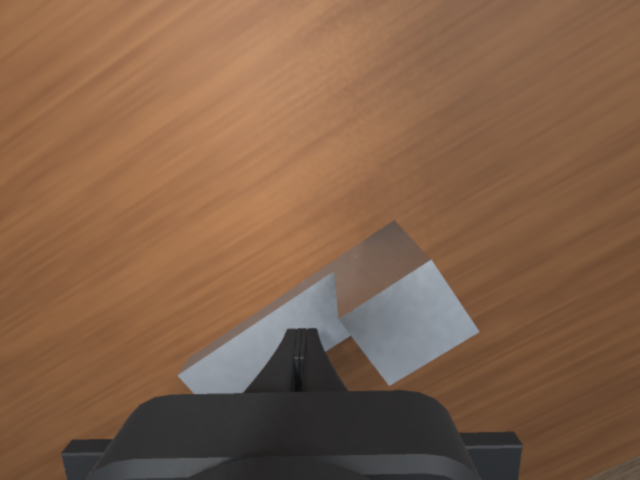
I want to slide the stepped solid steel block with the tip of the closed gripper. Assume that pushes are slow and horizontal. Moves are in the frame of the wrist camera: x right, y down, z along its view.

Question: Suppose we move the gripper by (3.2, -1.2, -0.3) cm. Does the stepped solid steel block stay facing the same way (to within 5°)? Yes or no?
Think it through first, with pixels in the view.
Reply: The push goes from (302, 345) to (374, 319).
In the view, it goes mostly right.
The center of mass is at (341, 311). Projected to the push's height, it's at (344, 329).
The push's line passes through the center of mass.
Pushing right, through the center of mass, slides it with almost no turn.
Answer: Yes
